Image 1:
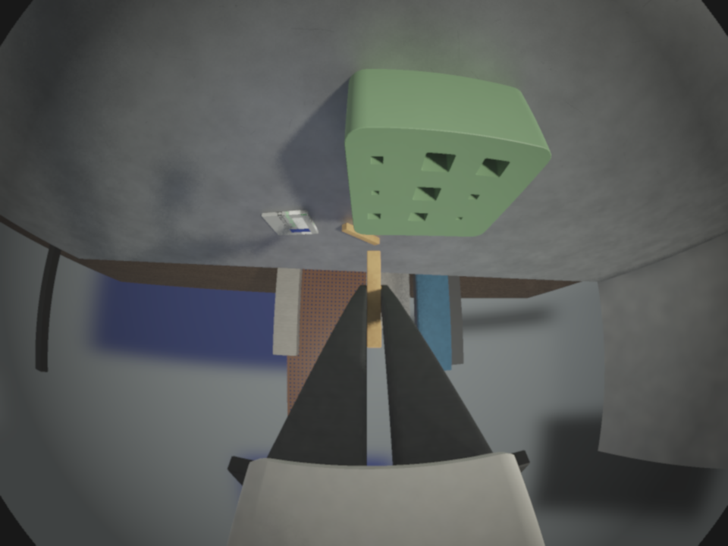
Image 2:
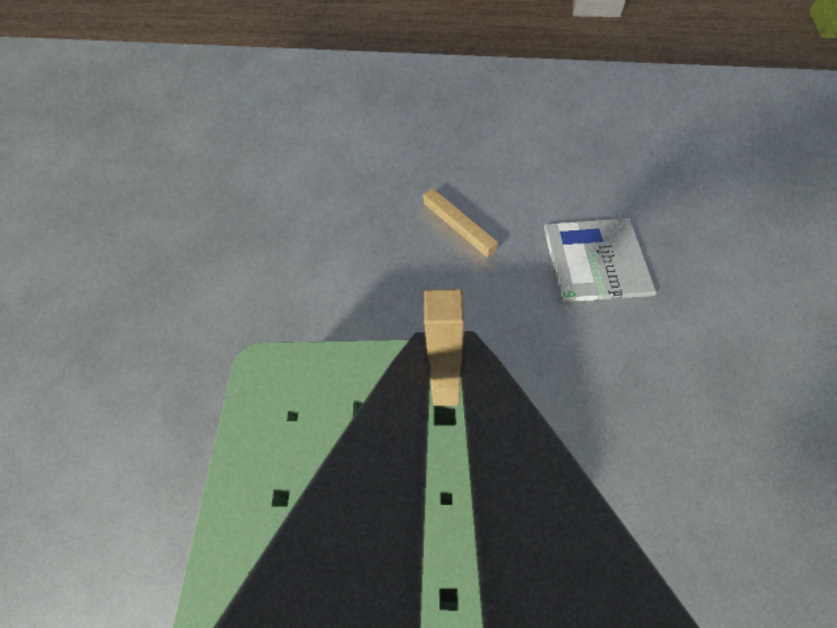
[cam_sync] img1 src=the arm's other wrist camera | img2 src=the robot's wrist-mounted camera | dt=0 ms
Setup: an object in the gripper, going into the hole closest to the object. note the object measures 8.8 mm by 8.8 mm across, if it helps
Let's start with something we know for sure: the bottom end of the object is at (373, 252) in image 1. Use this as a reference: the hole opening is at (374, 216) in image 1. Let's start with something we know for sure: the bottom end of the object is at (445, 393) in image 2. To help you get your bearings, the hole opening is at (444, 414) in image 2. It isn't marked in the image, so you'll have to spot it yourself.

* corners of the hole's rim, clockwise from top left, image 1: (367, 213), (381, 213), (380, 219), (367, 219)
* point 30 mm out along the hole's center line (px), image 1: (374, 256)
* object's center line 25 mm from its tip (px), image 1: (373, 289)
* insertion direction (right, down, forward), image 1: [0.00, -0.96, 0.27]
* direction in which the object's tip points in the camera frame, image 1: [0.00, -0.96, 0.27]
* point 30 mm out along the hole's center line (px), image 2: (443, 390)
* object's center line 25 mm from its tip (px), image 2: (445, 367)
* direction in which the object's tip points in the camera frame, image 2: [0.06, 0.48, 0.88]
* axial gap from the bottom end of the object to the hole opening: 0.0274 m
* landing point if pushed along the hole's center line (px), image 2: (446, 415)
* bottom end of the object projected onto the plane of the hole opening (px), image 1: (373, 216)
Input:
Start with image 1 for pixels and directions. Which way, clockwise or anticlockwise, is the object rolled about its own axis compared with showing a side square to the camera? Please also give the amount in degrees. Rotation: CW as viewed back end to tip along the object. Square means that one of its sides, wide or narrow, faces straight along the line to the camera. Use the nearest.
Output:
Unclear from this view: probably between 11° clockwise and 25° anticlockwise. I'd look again from closer, or from another side.
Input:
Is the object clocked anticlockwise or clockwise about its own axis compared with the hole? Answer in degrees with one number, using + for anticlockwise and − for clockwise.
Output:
0
